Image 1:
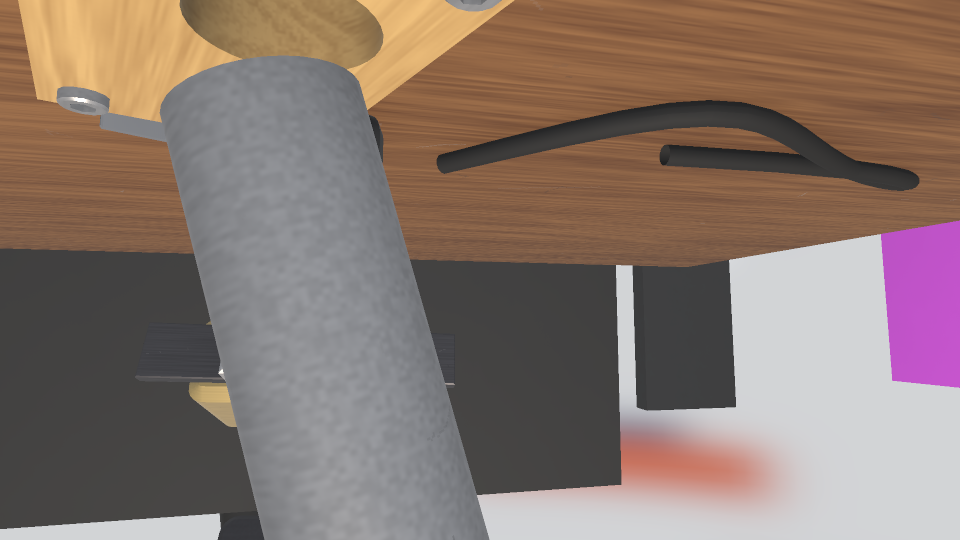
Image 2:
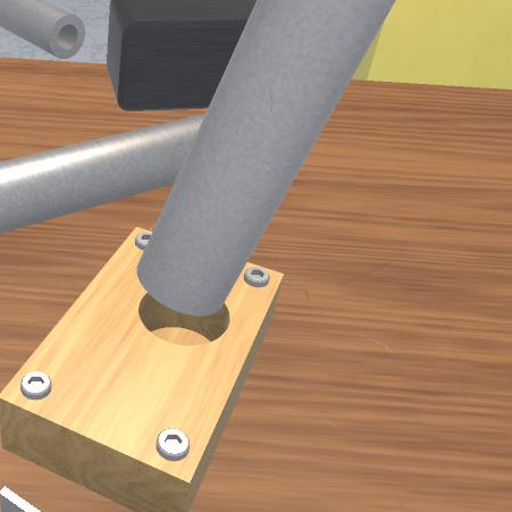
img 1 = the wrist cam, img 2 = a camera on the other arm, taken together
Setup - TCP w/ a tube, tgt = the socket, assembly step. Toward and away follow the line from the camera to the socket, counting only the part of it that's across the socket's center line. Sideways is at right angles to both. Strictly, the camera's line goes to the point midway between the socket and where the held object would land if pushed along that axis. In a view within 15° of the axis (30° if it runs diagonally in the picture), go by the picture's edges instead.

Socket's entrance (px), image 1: [287, 29]
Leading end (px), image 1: [267, 107]
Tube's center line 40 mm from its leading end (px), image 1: [364, 472]
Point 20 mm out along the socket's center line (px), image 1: [280, 207]
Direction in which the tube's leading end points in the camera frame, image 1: [-0.28, -0.95, 0.09]
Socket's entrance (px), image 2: [184, 312]
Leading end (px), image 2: [180, 283]
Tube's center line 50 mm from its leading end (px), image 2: [286, 75]
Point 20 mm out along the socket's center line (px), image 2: [194, 242]
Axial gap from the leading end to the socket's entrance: 0.9 cm
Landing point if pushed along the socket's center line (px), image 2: [176, 312]
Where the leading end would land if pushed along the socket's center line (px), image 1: [270, 29]

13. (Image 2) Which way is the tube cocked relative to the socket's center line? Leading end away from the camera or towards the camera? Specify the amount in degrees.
Towards, 5.3°

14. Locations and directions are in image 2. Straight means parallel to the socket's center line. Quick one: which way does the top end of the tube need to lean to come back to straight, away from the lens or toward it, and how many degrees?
Toward the lens, 5.3°

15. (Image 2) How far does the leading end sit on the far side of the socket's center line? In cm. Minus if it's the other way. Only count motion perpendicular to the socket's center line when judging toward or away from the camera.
-0.1

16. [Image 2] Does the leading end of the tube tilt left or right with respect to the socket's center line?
Left

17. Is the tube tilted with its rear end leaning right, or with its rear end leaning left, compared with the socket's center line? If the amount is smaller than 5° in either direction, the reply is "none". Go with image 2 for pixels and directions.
Right
